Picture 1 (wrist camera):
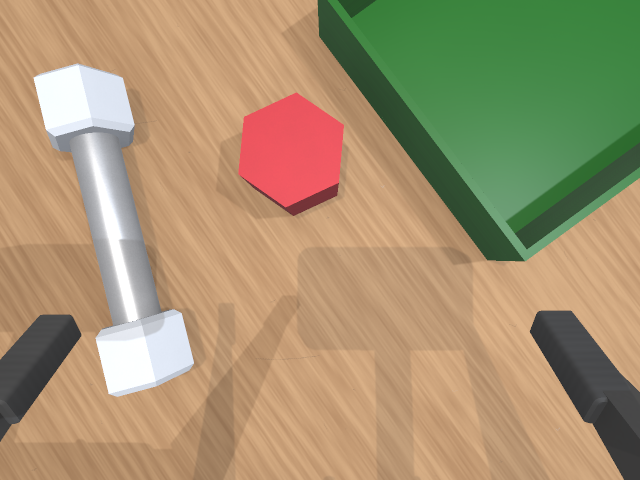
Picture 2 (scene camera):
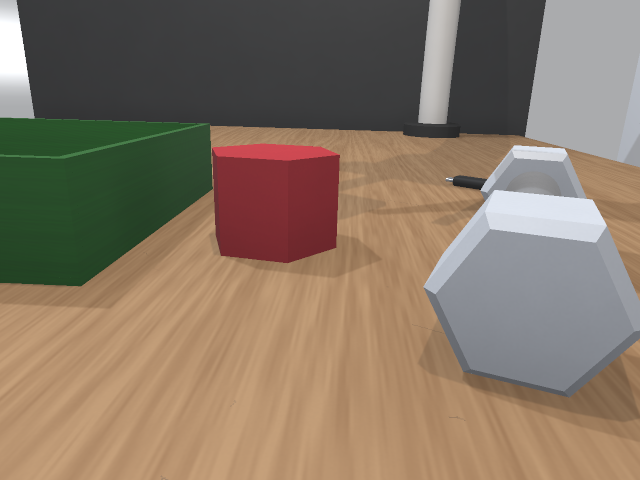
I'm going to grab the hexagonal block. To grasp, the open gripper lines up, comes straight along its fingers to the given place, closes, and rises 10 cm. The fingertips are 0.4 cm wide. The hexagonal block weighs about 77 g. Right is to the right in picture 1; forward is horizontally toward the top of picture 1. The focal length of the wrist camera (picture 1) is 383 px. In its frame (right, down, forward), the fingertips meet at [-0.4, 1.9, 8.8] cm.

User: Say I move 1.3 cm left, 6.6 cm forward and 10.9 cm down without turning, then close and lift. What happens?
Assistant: It's held firmly, and lifts cleanly.

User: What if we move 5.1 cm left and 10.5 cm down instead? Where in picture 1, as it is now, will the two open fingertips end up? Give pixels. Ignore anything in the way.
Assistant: [114, 287] and [319, 285]

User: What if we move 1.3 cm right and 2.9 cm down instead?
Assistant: [180, 308] and [523, 305]

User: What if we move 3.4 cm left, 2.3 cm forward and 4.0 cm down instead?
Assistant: [60, 237] and [366, 233]

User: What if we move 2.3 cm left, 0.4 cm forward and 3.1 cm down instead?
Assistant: [71, 293] and [403, 289]

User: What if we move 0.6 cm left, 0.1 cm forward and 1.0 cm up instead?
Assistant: [21, 328] and [529, 324]

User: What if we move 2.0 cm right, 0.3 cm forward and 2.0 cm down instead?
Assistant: [194, 300] and [566, 297]

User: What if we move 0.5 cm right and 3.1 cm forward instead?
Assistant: [104, 194] and [552, 187]

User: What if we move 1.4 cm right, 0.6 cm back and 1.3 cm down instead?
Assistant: [160, 337] and [561, 334]
